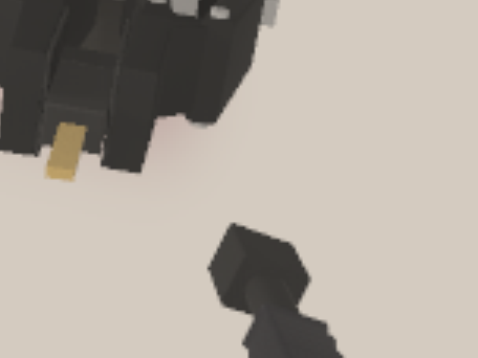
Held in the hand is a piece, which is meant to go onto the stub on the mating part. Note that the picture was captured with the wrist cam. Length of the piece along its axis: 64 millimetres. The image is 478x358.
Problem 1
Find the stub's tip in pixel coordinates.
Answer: x=59, y=173
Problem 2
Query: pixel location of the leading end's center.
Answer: x=250, y=256
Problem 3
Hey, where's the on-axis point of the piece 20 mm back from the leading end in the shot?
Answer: x=273, y=308
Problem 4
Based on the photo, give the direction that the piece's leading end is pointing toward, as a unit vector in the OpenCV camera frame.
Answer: [-0.25, -0.41, 0.88]
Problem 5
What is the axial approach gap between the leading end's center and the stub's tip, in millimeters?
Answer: 9
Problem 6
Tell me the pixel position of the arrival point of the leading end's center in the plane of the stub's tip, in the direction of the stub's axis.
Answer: x=249, y=235
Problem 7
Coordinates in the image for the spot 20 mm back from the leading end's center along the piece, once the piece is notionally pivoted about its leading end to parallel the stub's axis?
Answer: x=254, y=308
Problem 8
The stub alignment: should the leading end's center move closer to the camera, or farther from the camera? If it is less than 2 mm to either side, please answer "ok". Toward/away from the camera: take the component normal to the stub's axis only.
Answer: Closer
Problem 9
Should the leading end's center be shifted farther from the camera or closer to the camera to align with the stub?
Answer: Closer
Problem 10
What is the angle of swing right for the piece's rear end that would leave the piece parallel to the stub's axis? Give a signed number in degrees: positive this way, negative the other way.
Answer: -10
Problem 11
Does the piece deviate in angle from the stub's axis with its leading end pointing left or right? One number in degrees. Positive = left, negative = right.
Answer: 10
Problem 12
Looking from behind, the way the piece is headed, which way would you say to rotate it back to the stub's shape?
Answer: Counterclockwise.
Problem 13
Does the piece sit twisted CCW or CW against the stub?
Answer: It sits twisted 15° CW.
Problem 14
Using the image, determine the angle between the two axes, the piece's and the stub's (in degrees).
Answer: 10
